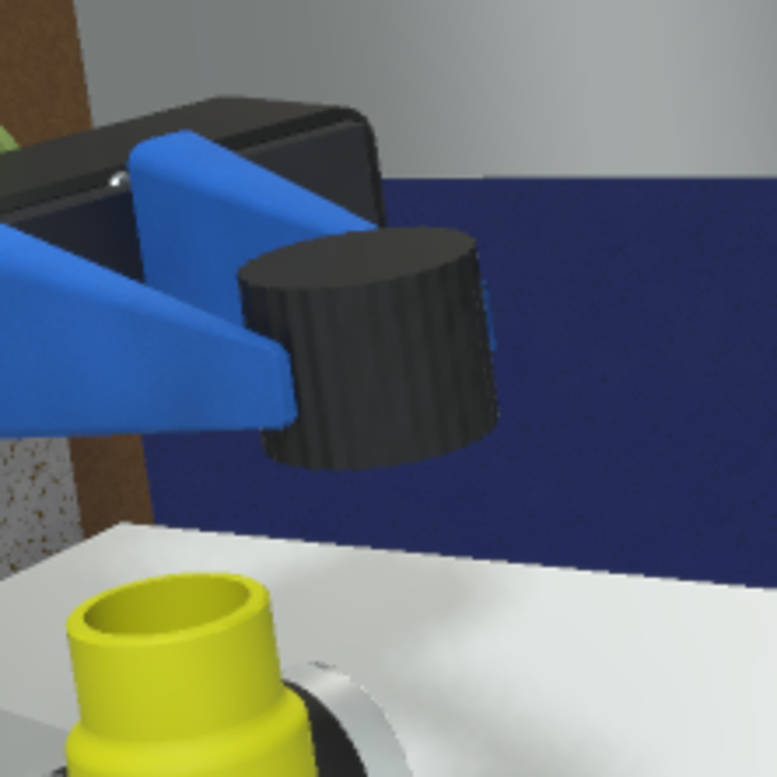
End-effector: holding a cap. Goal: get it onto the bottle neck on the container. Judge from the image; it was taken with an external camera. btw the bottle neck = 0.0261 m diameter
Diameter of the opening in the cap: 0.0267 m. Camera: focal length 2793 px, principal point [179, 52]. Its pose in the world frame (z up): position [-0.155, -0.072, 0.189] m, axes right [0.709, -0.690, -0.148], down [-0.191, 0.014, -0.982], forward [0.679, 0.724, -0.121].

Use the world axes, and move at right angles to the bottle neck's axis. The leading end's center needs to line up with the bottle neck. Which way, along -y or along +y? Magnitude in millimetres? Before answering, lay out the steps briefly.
Move right ≈ -30.3 mm, along [0.72, -0.69, 0.00]
Move to the far side ≈ -8.5 mm, along [0.69, 0.72, 0.00]
y: -30.3 × -0.69 + -8.5 × 0.72 = 14.8 mm
So: 14.8 mm +y
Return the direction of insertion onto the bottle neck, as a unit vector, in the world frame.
[0.00, 0.00, -1.00]
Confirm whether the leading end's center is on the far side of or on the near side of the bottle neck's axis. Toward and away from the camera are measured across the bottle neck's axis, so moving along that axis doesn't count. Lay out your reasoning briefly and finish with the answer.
Leading end at [380, 432], bottle neck at [166, 605]
Gap along the axis ≈ 15.8 mm
Pushed straight on, it lands at [397, 550]
Its miss has a component of 20.7 px to the far side
Scale that way ≈ 2.44 px/mm
Offset = 20.7 / 2.44 = 8.5 mm
So: far side
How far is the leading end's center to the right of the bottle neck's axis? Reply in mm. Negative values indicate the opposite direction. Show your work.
Leading end at [380, 432], bottle neck at [166, 605]
Gap along the axis ≈ 15.8 mm
Pushed straight on, it lands at [397, 550]
Its miss has a component of 236.8 px right
Scale that way ≈ 7.83 px/mm
Offset = 236.8 / 7.83 = 30.2 mm
So: 30.2
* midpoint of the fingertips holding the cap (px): [389, 352]
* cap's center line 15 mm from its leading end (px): [364, 319]
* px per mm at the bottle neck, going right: 7.9
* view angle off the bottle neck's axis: 72 degrees
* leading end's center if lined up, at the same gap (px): [148, 484]
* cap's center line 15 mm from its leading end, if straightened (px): [364, 319]
